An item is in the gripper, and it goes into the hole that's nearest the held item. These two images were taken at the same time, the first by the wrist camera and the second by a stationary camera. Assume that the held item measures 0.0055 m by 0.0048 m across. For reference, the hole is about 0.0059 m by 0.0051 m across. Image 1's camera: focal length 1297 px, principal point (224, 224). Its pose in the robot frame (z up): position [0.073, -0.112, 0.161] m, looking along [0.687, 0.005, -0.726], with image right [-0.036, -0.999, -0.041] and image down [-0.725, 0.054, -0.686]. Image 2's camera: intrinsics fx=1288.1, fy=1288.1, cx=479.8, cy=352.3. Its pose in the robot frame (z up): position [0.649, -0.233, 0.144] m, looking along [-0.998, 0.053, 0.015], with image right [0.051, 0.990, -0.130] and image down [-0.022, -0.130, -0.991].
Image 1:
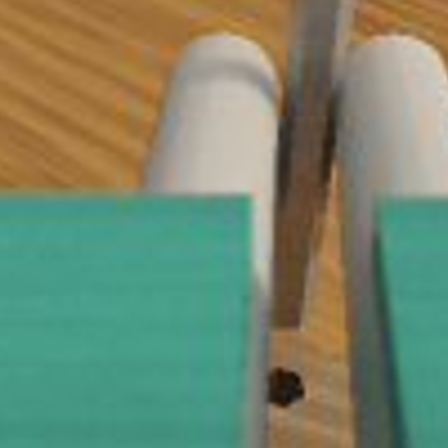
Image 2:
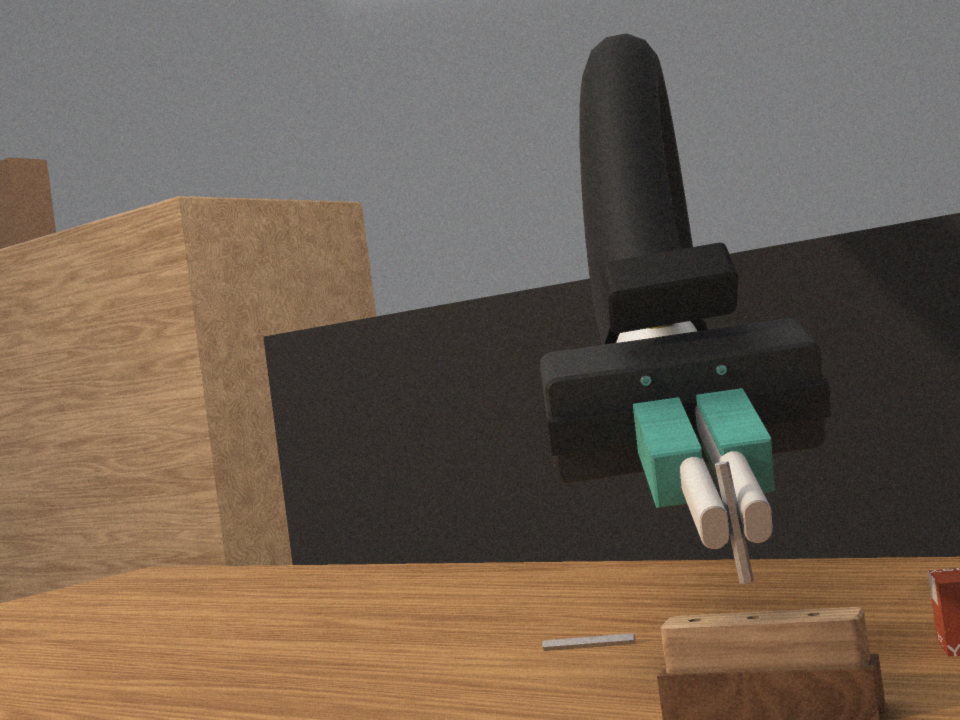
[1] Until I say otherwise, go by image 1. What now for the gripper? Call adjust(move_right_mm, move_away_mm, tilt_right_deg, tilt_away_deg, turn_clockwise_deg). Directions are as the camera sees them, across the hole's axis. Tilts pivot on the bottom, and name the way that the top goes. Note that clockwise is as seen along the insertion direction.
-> adjust(-0.8, 0.0, -5, -2, 21)

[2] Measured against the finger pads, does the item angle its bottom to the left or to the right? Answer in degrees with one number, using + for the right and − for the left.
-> -4

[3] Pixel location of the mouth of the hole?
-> (281, 387)

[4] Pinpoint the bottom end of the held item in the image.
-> (287, 314)

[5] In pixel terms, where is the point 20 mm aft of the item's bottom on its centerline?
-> (302, 179)

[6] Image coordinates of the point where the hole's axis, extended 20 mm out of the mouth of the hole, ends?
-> (279, 274)

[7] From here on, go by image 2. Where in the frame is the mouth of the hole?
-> (753, 617)

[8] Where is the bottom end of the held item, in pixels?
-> (747, 582)

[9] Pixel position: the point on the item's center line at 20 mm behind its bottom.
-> (736, 531)

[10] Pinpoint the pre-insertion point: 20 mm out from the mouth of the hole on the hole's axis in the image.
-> (746, 565)

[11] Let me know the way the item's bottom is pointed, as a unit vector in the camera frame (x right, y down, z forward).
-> [0.21, 0.98, 0.02]

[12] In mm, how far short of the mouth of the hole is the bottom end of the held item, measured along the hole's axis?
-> 13.4 mm

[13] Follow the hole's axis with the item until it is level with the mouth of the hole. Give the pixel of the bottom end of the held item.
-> (751, 617)

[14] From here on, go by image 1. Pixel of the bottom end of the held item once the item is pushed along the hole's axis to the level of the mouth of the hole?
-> (287, 387)
